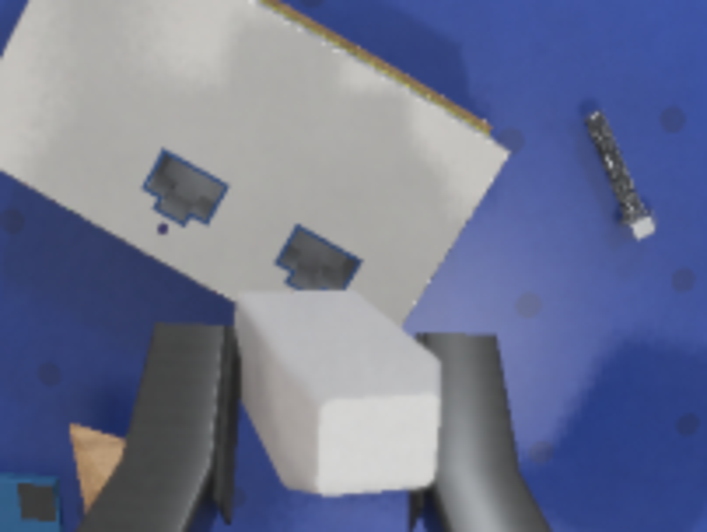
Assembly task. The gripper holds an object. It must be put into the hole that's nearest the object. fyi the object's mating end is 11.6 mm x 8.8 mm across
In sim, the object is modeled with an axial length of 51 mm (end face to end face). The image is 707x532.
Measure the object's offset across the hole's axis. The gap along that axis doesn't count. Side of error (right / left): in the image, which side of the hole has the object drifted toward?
Left
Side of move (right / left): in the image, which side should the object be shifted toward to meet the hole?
Right
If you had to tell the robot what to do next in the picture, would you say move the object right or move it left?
I'd say move it right.
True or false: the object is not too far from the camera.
False
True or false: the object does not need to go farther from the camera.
True
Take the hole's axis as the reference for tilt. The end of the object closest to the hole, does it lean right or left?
It leans left.
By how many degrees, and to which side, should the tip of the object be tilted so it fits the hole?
15° to the right
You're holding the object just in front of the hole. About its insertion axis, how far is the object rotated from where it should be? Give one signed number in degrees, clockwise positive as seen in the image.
-27°
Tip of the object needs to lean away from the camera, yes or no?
No
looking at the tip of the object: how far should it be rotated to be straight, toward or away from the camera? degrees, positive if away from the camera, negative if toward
-5°
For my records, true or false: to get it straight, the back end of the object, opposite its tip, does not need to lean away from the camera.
False
